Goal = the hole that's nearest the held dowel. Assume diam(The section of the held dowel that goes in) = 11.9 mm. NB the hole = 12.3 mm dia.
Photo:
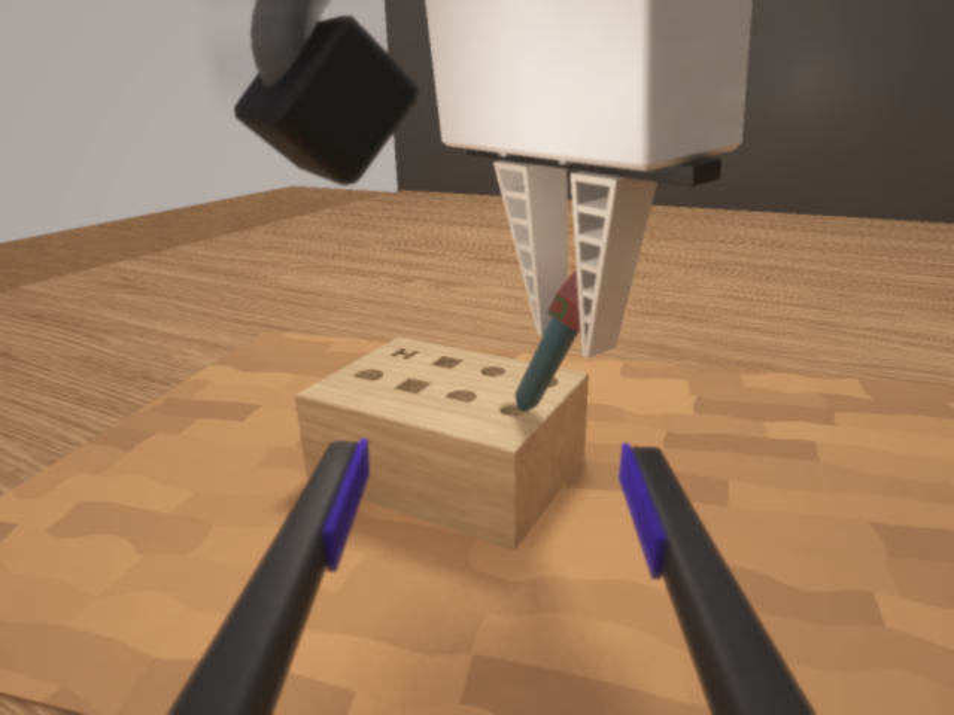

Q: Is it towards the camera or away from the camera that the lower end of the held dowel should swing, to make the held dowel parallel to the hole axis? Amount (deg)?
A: towards, 30°

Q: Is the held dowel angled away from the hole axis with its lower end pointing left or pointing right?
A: left

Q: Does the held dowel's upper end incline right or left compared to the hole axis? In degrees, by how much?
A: right, 15°

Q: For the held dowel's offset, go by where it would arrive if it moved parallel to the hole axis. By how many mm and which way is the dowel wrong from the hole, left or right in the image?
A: 4 mm right

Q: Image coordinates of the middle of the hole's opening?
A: [513, 408]

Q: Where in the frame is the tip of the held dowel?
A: [523, 405]

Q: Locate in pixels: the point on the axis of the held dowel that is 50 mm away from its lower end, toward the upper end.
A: [557, 339]

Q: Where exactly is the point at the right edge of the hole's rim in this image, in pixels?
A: [526, 408]

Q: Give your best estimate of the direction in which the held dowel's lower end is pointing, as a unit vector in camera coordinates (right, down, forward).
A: [-0.22, 0.58, 0.78]

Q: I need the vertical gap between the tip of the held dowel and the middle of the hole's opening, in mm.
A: 2 mm

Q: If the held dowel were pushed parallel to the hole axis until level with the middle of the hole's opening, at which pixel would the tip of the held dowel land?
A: [523, 409]

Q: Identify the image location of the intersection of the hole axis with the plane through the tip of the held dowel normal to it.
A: [513, 405]

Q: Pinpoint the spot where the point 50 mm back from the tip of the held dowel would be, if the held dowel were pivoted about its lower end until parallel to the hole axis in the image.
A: [523, 301]

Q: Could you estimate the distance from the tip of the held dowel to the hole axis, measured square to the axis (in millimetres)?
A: 4 mm
